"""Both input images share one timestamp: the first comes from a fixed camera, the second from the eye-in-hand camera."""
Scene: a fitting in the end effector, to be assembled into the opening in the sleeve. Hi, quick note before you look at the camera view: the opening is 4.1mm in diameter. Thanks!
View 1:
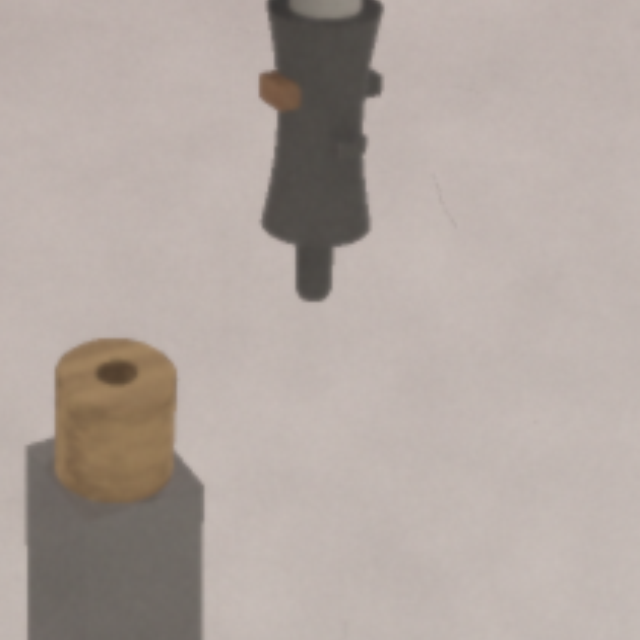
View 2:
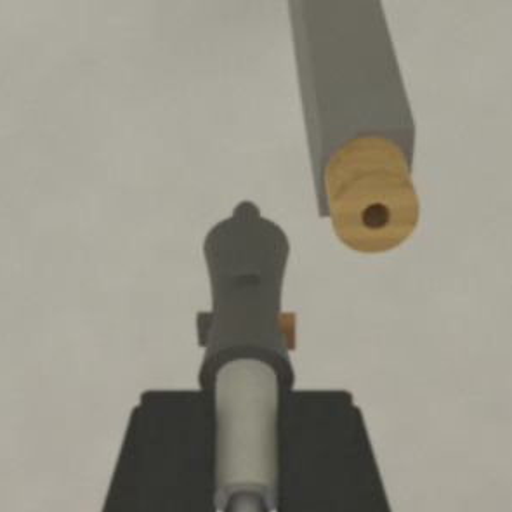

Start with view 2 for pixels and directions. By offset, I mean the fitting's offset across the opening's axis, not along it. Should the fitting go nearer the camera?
No
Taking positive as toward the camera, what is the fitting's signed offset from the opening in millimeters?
+9.6 mm
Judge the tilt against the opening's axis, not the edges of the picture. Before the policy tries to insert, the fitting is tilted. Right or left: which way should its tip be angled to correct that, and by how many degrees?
Left, 3 degrees
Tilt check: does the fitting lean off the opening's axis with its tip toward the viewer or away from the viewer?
Toward
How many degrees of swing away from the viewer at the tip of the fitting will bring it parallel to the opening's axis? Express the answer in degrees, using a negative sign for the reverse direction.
8
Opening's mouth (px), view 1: (116, 371)
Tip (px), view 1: (313, 295)
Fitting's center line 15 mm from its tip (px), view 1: (318, 156)
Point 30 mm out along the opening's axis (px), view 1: (122, 110)
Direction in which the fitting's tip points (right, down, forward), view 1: [-0.05, 0.82, 0.58]
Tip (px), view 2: (246, 209)
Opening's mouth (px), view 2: (376, 217)
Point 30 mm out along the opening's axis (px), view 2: (407, 347)
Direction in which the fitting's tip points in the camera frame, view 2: [0.00, -0.80, 0.60]
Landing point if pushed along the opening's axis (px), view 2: (244, 177)
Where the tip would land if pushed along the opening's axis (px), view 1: (306, 363)
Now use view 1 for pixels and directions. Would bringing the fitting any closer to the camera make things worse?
No
